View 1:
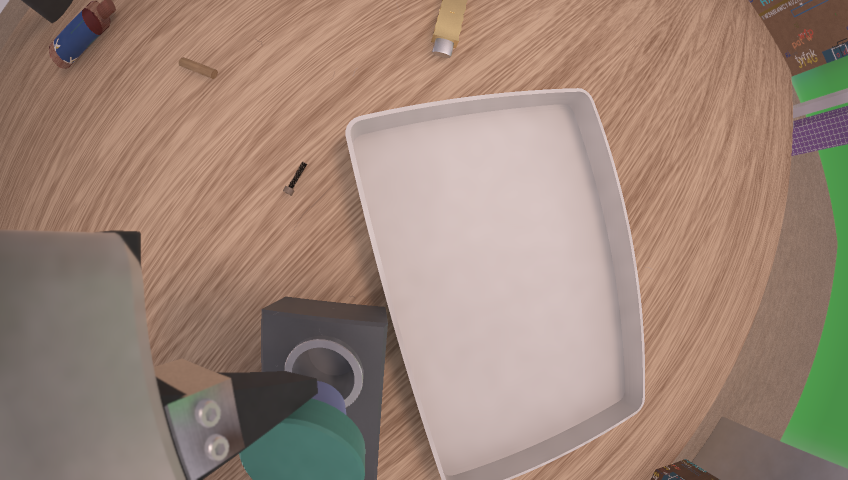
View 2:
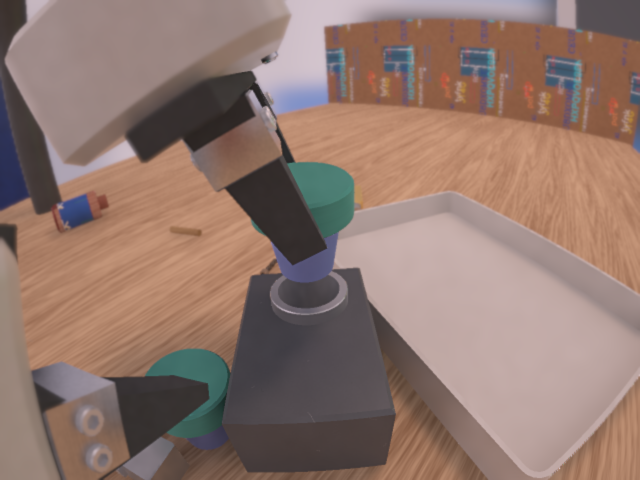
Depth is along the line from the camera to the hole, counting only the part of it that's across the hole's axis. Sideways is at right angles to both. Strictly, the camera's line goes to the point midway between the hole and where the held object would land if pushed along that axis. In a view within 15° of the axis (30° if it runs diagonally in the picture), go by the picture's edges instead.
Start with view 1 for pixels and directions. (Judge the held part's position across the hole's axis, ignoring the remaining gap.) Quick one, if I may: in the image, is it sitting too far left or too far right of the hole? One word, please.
right
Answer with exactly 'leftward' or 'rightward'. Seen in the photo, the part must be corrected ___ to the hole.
leftward
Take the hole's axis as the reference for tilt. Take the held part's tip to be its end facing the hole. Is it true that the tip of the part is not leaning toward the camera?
No
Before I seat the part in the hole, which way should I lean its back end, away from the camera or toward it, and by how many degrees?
Toward the camera, by 6 degrees.
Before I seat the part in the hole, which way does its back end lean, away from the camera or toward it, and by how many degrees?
Away from the camera, by 6 degrees.
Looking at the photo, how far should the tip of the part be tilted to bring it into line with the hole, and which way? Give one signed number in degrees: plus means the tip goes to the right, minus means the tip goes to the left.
2°
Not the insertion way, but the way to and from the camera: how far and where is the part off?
5 mm too far from the camera
